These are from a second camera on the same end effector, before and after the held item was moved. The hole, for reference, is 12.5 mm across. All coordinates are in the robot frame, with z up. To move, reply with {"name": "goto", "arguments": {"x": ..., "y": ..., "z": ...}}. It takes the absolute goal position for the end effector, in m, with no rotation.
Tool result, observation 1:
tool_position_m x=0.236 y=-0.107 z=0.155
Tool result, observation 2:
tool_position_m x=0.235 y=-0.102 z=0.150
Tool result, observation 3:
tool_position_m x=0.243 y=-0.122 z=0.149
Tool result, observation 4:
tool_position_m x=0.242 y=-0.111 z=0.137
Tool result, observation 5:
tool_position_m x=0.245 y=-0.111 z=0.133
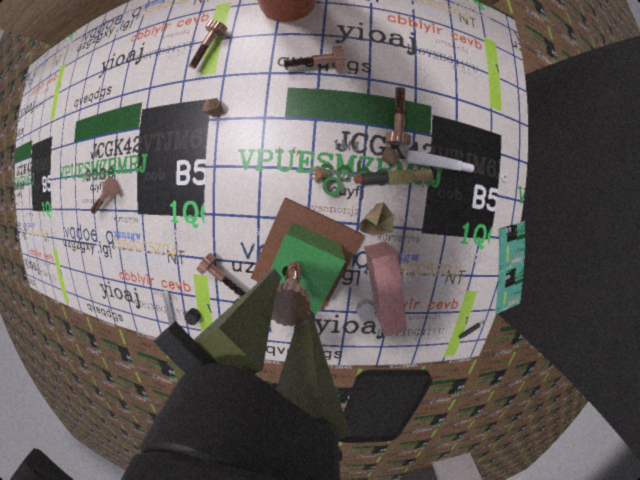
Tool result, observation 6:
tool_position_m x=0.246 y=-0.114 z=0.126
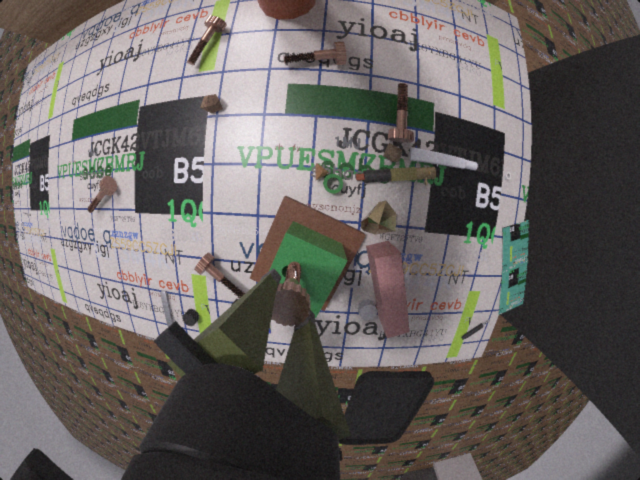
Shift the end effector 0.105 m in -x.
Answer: {"name": "goto", "arguments": {"x": 0.141, "y": -0.114, "z": 0.126}}
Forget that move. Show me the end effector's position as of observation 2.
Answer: x=0.235 y=-0.102 z=0.150
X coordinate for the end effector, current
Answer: 0.246 m
